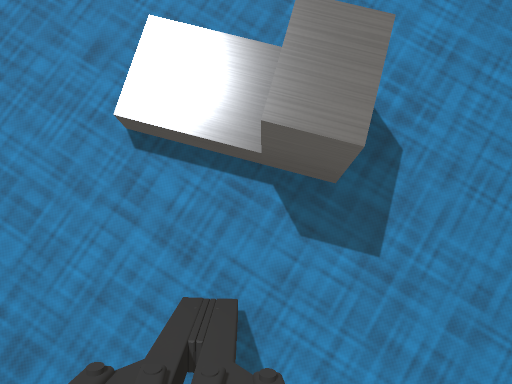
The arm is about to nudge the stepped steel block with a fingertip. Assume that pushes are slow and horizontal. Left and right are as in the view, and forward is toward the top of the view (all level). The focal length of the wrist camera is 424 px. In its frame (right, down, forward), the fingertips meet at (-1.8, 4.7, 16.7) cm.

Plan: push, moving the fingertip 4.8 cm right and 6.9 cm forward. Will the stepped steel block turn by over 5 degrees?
Yes

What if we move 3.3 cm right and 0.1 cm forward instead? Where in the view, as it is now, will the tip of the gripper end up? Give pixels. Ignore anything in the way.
(294, 308)
